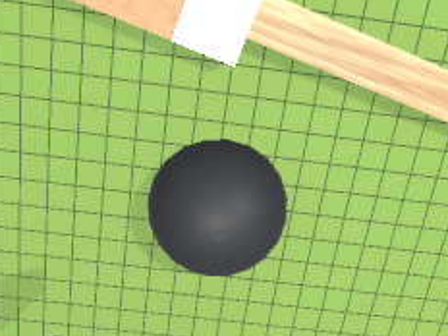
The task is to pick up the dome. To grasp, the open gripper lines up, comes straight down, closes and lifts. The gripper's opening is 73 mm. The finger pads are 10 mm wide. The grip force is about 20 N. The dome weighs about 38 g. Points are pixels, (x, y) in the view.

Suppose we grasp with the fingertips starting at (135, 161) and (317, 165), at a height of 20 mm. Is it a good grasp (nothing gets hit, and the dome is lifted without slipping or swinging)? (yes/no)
no
